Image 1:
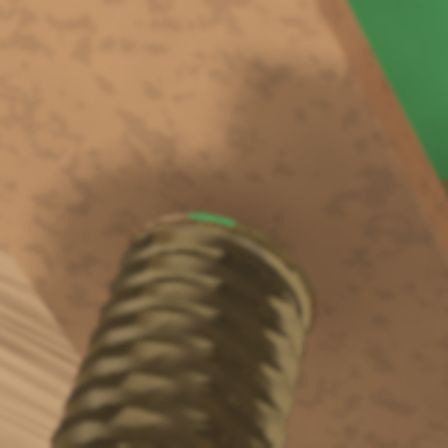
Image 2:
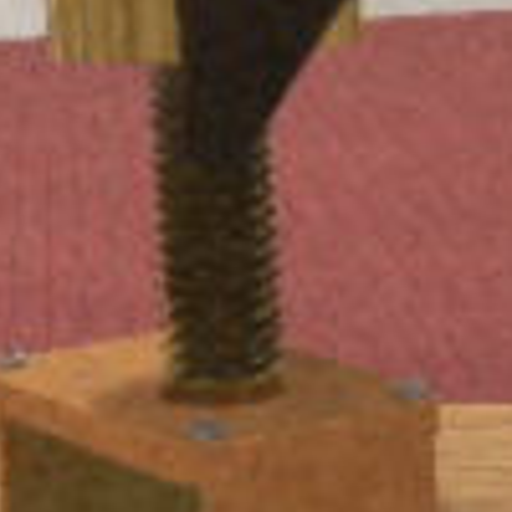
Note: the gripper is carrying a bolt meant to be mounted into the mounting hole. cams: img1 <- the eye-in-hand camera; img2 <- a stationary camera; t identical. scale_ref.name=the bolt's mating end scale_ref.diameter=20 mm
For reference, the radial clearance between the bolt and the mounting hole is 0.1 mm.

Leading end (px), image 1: (216, 285)
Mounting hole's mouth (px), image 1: (219, 287)
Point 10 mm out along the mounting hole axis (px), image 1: (193, 373)
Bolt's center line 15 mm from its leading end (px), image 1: (175, 423)
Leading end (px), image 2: (223, 375)
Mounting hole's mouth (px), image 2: (224, 391)
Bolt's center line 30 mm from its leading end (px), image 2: (213, 186)
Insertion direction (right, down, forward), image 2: [0.05, 0.97, 0.22]
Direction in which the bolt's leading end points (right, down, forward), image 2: [0.05, 0.97, 0.22]
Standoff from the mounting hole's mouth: 1.9 mm
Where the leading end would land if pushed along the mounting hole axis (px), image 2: (224, 387)
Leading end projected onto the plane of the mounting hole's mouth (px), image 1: (221, 271)

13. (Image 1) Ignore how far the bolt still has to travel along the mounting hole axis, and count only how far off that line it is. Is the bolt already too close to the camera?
Yes

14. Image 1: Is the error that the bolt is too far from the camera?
No
